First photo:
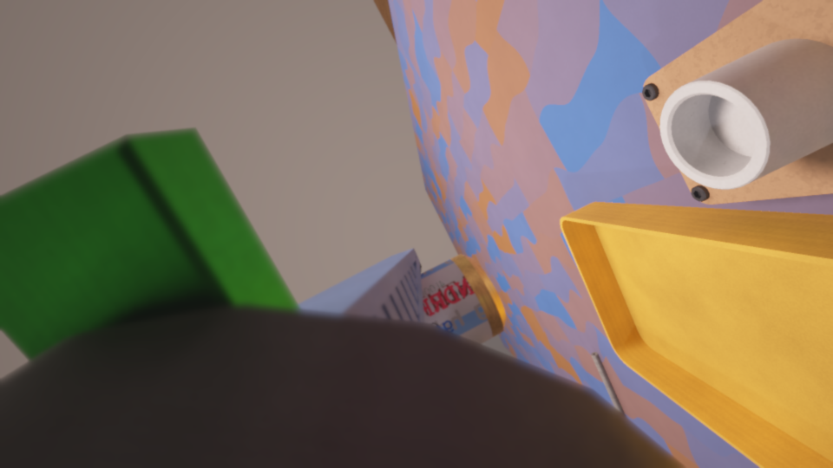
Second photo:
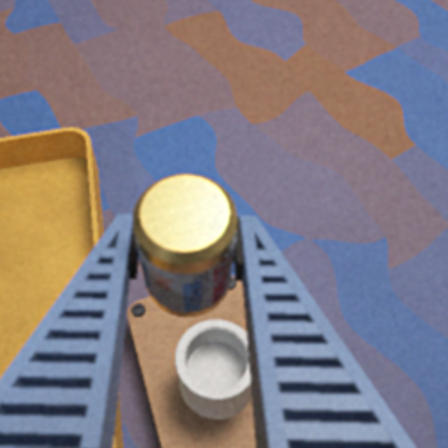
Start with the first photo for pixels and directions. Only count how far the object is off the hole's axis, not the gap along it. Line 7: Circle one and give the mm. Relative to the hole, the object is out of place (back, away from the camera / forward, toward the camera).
Forward, toward the camera, 4.0 mm

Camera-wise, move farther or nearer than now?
Farther

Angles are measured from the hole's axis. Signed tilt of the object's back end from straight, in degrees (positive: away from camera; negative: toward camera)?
-6°

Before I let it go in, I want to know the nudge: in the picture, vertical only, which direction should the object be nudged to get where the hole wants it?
Up

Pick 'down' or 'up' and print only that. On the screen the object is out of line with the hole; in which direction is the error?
down
